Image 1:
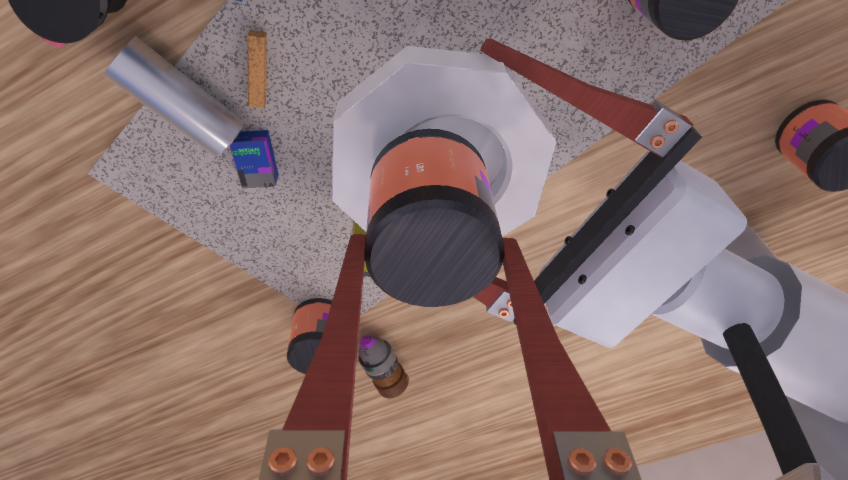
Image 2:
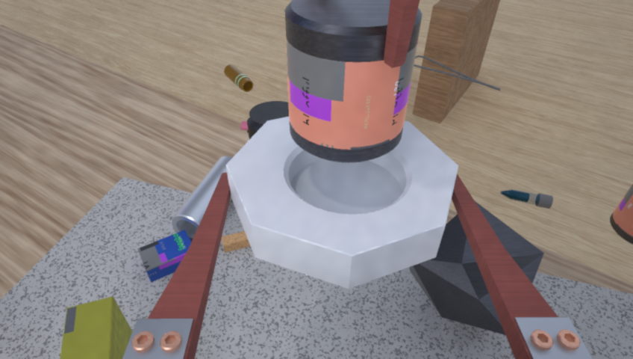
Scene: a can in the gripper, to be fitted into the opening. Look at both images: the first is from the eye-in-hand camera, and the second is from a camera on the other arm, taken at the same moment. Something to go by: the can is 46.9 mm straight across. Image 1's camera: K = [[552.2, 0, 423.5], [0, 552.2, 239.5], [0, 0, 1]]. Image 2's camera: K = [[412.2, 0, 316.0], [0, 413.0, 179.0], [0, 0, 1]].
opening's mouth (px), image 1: (449, 172)
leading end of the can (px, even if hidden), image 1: (428, 178)
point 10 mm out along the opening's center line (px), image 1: (451, 185)
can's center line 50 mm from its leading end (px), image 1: (434, 258)
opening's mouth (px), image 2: (347, 169)
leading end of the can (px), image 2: (345, 131)
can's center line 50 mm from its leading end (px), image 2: (353, 9)
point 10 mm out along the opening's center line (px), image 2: (348, 149)
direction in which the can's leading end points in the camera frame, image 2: [-0.01, 0.77, 0.64]
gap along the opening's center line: 11.9 mm
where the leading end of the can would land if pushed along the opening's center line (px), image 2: (343, 154)
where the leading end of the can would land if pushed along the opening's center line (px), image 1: (427, 164)
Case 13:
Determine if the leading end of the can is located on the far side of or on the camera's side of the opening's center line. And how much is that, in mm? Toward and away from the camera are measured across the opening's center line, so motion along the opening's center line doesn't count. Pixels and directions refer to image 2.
far side, 10.2 mm
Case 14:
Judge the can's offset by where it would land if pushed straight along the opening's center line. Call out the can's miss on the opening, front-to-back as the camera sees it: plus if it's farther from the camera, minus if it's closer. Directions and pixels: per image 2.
+10.2 mm
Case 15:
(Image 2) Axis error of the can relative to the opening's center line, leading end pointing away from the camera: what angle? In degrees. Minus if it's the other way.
0
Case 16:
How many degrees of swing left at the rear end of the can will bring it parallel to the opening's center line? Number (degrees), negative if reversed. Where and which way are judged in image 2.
0
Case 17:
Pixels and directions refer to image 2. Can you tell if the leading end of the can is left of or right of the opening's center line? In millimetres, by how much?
left, 2.0 mm
